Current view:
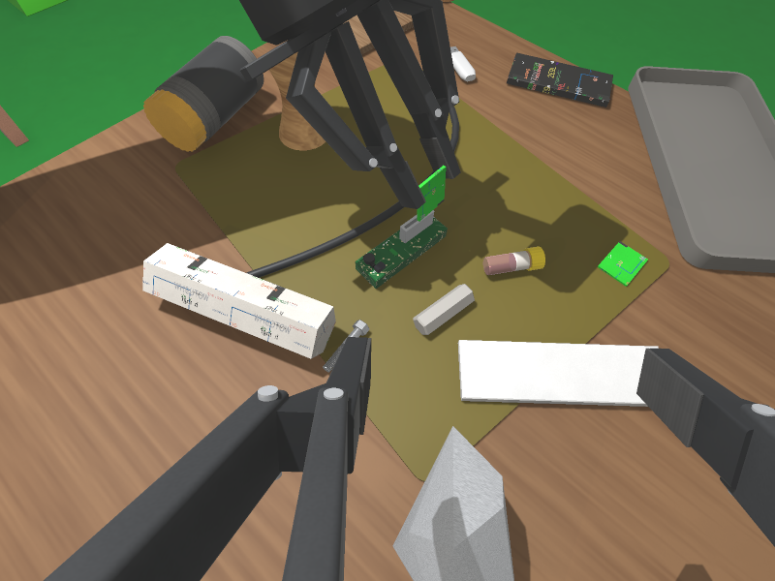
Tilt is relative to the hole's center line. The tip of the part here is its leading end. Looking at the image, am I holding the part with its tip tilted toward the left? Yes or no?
No

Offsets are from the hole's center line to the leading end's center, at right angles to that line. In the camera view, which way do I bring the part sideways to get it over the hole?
To the left

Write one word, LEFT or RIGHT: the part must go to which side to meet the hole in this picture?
LEFT

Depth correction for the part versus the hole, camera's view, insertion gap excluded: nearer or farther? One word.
farther
